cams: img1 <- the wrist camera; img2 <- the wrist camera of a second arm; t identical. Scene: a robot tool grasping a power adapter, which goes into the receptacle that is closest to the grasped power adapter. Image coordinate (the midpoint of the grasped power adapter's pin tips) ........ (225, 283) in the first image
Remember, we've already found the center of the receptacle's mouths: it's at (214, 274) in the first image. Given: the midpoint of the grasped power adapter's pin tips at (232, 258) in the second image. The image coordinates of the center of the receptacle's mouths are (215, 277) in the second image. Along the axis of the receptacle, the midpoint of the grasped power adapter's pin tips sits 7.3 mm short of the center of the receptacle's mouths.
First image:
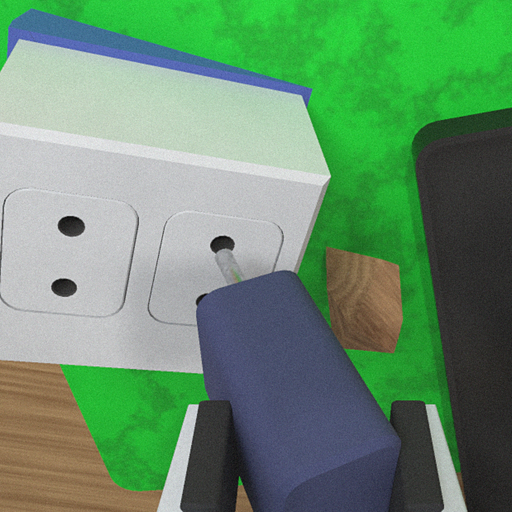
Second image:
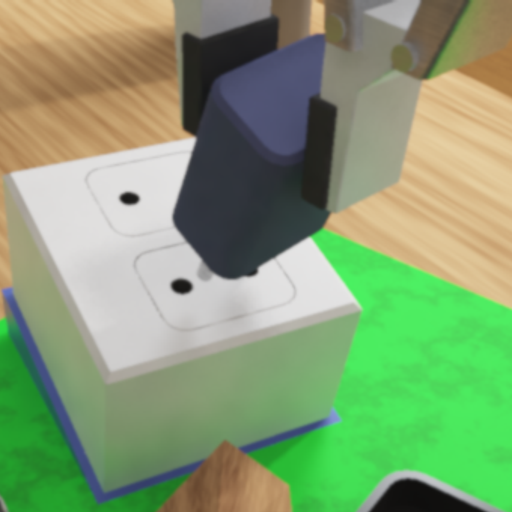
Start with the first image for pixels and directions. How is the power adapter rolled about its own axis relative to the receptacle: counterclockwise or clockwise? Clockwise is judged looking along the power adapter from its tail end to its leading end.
counterclockwise
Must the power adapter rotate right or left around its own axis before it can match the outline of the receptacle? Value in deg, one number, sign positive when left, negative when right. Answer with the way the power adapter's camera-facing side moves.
-16
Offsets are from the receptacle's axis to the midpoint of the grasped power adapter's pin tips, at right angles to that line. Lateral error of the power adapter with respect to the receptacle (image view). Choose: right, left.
Right
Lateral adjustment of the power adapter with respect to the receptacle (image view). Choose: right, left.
Left
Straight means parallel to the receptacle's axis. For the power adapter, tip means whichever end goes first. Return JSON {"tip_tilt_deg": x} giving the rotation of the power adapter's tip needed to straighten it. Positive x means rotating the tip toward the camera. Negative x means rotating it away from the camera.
{"tip_tilt_deg": -3}
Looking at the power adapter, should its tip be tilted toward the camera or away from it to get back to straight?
away
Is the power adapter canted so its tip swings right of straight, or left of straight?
Left
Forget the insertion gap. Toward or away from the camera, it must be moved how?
Away from the camera
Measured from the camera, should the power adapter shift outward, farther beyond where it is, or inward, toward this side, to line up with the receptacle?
Outward
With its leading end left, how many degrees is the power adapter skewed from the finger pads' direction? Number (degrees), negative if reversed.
25
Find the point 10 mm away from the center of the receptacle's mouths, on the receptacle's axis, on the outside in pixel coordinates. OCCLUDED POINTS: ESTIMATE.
(216, 300)
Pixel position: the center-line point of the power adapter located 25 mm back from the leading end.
(261, 357)
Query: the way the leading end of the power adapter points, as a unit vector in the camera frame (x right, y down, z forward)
[-0.42, -0.56, 0.72]
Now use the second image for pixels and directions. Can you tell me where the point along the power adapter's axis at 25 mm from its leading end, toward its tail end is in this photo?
(257, 202)
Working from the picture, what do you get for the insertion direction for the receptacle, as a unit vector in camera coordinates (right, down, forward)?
[-0.14, 0.64, 0.75]
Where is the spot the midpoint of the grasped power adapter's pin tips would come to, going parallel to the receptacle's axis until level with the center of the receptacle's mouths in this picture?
(229, 278)
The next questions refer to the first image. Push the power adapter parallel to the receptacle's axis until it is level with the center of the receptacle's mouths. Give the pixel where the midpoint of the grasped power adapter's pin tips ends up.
(223, 264)
